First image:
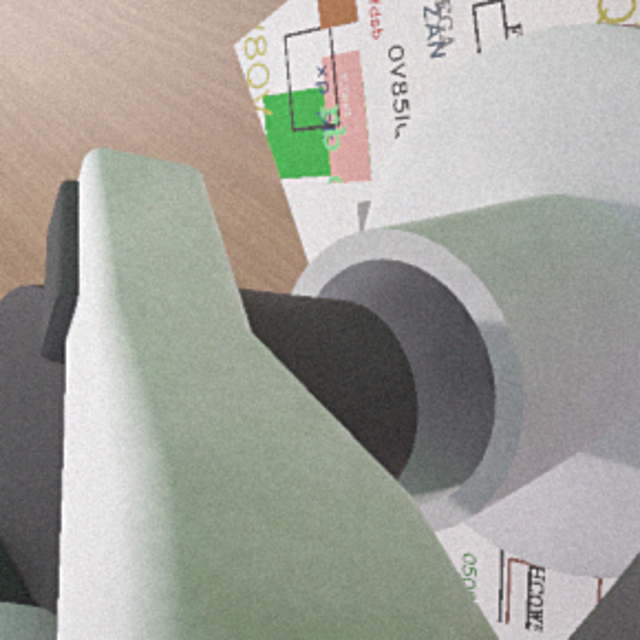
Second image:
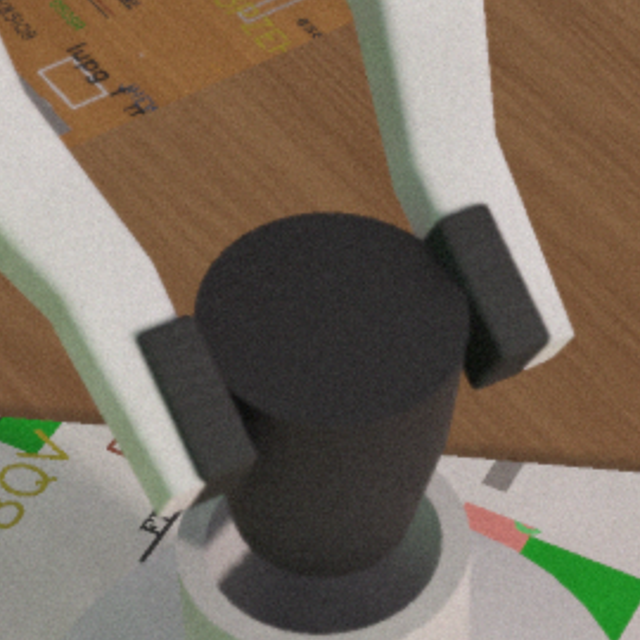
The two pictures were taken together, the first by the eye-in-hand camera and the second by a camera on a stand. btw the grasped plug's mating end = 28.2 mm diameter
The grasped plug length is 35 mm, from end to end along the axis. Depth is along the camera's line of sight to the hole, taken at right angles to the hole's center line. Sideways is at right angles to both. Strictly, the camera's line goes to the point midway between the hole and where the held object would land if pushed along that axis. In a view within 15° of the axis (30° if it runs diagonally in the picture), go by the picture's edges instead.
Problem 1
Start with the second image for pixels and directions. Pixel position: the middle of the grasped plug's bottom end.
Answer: (322, 500)
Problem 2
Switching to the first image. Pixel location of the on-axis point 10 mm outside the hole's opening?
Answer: (327, 406)
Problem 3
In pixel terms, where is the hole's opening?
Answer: (388, 385)
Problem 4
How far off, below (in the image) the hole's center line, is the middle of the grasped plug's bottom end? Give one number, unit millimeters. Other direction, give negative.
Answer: 0.0
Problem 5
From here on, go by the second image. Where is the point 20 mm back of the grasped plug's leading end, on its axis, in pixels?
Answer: (327, 399)
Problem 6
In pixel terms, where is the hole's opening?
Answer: (323, 540)
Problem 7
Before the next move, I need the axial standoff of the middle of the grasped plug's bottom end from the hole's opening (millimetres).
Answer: 7.4
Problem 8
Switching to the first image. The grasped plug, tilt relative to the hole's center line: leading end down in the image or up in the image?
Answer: Down
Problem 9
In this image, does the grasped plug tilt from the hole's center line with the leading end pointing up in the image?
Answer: No
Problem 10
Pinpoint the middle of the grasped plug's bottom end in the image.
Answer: (344, 400)
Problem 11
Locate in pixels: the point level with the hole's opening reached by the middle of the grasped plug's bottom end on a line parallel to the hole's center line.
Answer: (388, 385)
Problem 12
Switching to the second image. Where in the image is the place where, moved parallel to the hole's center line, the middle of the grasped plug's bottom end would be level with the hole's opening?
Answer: (323, 540)
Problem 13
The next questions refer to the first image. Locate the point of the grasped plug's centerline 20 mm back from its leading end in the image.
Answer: (184, 431)
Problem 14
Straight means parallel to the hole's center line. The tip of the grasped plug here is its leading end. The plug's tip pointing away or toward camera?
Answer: toward
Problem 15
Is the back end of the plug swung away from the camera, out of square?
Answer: Yes
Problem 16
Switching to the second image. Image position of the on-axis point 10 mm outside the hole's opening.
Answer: (321, 486)
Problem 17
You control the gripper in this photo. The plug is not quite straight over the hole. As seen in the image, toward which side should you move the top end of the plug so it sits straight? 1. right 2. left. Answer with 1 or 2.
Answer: 2
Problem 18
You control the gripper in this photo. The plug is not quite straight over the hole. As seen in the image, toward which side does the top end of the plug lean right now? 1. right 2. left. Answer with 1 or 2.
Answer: 1
